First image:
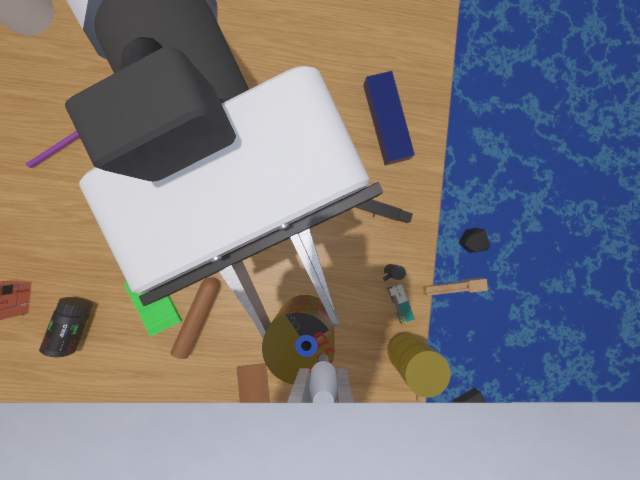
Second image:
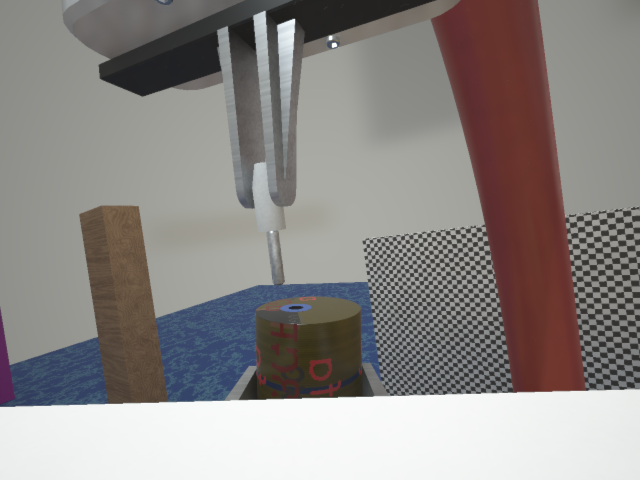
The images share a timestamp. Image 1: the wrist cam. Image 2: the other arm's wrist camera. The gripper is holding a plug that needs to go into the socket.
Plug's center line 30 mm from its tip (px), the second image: (267, 192)
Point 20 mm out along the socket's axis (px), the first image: (301, 367)
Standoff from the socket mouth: 6.6 mm
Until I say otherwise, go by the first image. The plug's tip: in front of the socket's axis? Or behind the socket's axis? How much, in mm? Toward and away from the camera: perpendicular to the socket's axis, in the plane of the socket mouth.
Behind, 1.5 mm
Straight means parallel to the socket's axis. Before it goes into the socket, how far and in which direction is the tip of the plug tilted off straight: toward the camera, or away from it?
8° away from the camera
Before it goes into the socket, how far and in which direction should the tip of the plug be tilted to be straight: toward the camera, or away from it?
8° toward the camera
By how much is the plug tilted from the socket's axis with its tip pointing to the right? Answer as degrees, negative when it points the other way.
0
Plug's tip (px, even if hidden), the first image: (323, 358)
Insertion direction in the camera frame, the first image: [0.04, -0.03, 1.00]
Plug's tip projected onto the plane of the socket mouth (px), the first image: (323, 351)
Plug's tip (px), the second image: (279, 284)
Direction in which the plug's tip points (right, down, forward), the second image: [0.10, 0.99, 0.13]
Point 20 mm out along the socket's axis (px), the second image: (294, 243)
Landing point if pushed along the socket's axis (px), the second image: (279, 303)
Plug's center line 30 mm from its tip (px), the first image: (323, 388)
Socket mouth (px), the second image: (296, 307)
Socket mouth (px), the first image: (306, 345)
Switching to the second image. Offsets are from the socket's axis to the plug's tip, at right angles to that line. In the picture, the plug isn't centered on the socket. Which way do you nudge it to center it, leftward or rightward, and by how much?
Rightward, 5.2 mm
